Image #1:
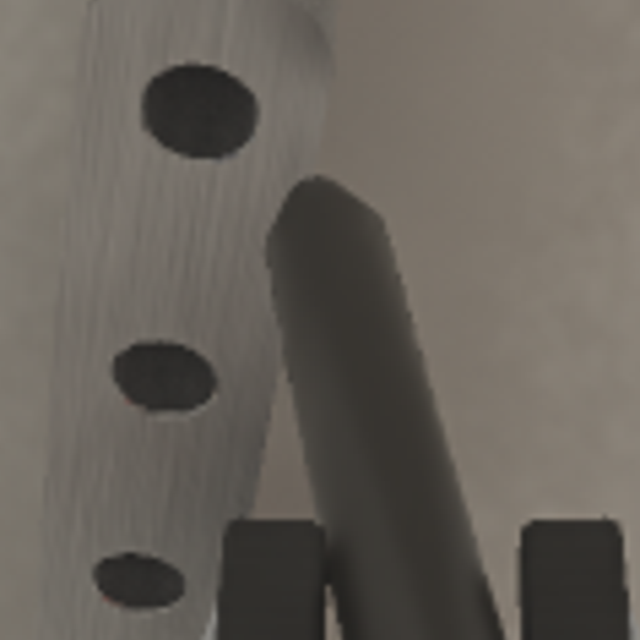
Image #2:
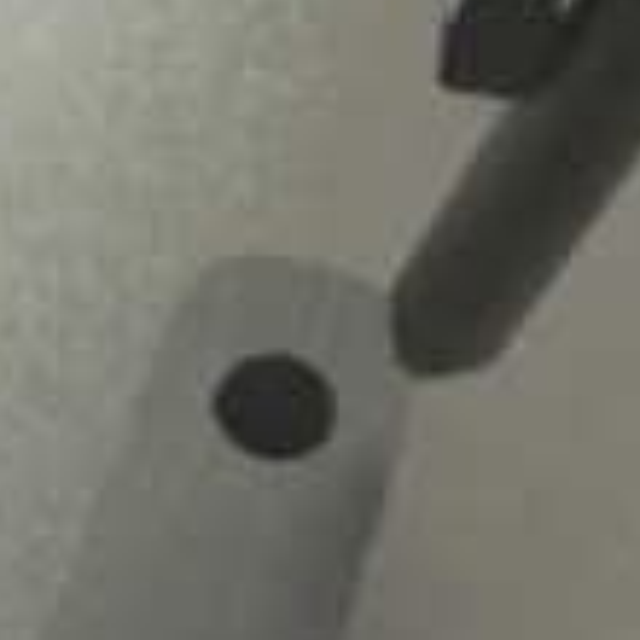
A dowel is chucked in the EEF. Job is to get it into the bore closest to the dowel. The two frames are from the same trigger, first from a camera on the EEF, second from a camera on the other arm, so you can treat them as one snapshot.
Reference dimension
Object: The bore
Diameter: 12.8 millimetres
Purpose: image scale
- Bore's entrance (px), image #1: [199, 115]
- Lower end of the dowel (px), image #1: [316, 199]
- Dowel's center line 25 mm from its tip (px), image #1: [355, 366]
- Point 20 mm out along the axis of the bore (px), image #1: [177, 231]
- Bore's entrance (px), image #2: [276, 403]
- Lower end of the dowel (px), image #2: [423, 353]
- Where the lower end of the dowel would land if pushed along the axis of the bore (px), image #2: [404, 423]
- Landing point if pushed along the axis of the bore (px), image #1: [322, 119]
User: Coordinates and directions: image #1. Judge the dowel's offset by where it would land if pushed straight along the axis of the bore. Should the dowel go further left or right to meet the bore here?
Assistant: left
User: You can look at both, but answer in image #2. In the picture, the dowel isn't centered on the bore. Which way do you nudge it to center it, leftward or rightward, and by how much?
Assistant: Leftward, 13.6 mm
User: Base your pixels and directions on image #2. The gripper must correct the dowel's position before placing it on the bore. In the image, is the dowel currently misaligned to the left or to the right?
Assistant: To the right
